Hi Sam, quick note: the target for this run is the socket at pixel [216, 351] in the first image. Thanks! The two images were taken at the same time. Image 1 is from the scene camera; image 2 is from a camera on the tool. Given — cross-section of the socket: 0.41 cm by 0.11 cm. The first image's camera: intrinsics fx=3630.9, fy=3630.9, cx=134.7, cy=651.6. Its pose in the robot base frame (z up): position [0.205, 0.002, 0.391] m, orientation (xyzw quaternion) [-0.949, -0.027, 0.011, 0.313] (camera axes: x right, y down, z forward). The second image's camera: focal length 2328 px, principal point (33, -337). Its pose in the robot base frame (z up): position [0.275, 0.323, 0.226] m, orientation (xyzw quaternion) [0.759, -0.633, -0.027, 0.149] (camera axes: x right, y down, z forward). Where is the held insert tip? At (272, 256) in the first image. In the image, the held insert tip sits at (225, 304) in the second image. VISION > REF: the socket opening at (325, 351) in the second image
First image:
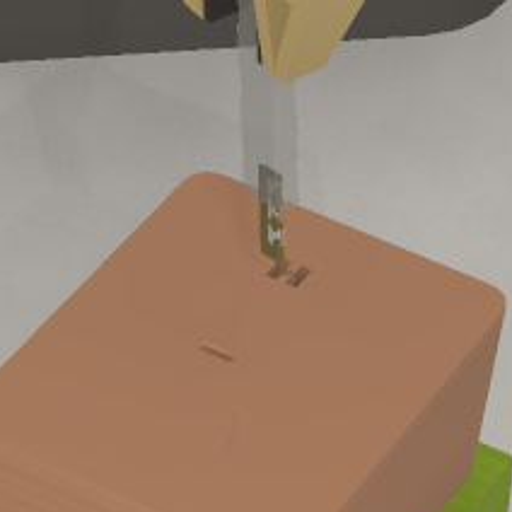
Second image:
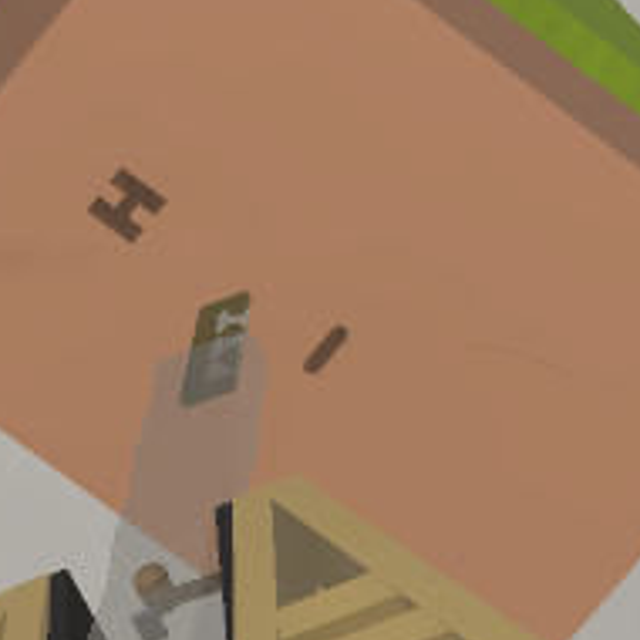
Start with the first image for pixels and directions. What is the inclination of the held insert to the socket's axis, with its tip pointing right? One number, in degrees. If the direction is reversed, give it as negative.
8.6
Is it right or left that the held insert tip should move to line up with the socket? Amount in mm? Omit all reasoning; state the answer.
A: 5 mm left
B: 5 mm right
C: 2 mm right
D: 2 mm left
A
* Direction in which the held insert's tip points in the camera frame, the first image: [0.04, 0.82, 0.57]
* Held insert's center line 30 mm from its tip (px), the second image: (166, 598)
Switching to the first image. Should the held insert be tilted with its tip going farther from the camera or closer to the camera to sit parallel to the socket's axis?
Farther
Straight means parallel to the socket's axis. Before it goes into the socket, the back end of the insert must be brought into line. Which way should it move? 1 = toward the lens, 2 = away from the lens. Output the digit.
1
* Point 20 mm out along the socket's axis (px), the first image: (236, 206)
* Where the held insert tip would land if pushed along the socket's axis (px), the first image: (264, 307)
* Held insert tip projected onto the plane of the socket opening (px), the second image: (216, 259)
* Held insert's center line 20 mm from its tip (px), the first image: (267, 91)
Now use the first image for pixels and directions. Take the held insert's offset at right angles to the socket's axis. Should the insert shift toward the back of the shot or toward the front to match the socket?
Toward the front
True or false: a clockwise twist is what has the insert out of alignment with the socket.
True
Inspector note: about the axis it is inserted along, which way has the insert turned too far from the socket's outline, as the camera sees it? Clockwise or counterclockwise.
clockwise
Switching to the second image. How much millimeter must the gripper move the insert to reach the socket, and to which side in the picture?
6 mm to the right
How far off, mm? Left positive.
6 mm
